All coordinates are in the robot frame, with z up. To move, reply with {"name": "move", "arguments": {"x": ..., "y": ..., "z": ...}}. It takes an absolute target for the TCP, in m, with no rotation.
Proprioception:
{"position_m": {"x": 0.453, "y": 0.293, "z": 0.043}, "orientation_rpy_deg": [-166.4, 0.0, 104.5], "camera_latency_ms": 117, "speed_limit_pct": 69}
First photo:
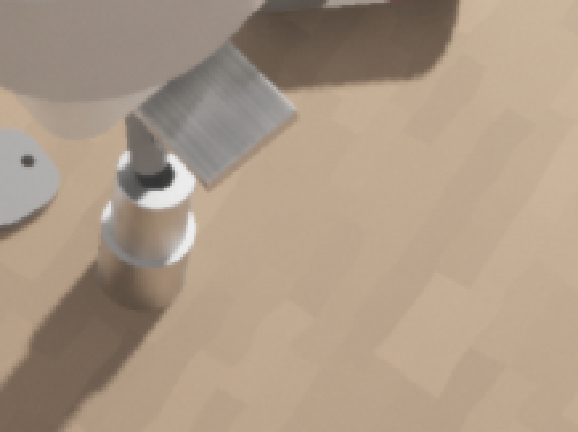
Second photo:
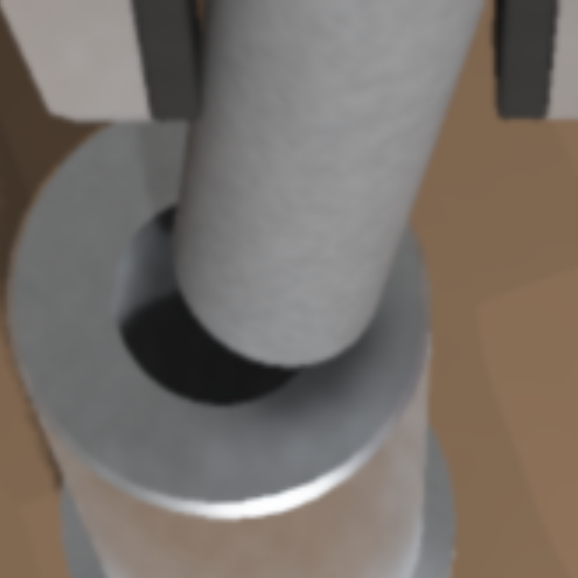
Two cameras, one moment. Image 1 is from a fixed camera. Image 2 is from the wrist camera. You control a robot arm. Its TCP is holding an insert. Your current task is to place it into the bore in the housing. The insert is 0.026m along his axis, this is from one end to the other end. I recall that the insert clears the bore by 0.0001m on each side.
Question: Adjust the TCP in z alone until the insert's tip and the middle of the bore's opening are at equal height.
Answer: {"name": "move", "arguments": {"x": 0.453, "y": 0.293, "z": 0.040}}
